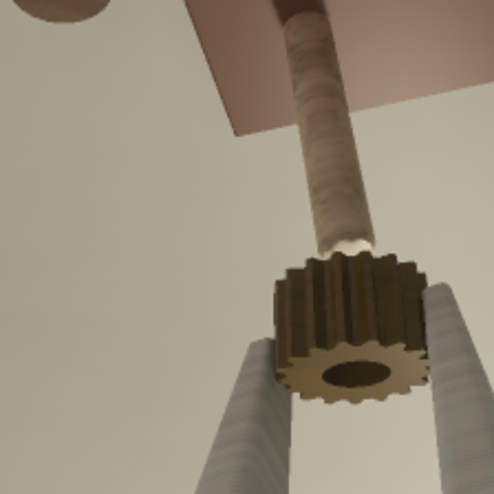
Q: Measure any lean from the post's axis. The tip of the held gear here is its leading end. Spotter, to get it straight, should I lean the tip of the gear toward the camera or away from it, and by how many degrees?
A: Away from the camera, 2°
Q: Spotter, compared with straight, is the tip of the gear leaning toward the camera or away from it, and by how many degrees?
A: Toward the camera, 2°
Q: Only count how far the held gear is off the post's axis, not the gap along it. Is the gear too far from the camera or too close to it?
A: Too close to the camera, by 2.2 mm.
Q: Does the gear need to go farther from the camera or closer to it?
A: Farther from the camera, by 2.2 mm.
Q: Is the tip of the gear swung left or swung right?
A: It's swung right.
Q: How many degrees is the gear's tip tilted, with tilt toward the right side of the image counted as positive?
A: 6°
